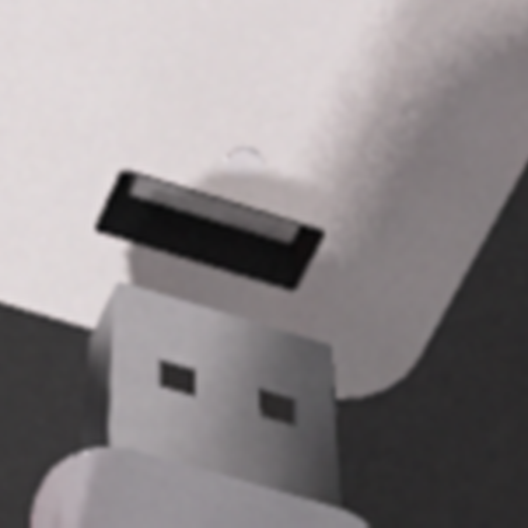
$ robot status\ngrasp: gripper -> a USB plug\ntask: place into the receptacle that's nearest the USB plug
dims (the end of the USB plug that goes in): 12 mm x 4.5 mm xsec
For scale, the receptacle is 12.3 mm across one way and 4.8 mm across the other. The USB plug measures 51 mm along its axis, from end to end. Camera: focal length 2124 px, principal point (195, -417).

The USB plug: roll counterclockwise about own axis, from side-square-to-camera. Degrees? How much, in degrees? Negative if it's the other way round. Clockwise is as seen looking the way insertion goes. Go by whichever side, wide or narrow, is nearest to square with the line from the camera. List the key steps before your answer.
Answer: Across its tip, its midline runs from (101, 309) to (317, 373)
Square to the camera, that would run from (95, 342) to (325, 340)
So it's rolled about 22° clockwise
Answer: -22
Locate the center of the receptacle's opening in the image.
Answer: (209, 230)
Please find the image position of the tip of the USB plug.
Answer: (210, 341)
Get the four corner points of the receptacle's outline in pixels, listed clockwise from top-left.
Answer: (121, 166), (327, 230), (295, 293), (91, 231)
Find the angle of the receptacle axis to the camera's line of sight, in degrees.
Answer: 41 degrees
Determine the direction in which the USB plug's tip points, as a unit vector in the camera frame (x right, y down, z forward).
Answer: [0.00, -0.40, 0.92]
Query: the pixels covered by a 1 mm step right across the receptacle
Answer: 18.0
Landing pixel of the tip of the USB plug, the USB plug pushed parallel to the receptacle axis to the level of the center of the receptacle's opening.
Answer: (209, 231)
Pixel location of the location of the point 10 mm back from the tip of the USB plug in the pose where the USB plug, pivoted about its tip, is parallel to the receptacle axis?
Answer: (211, 493)
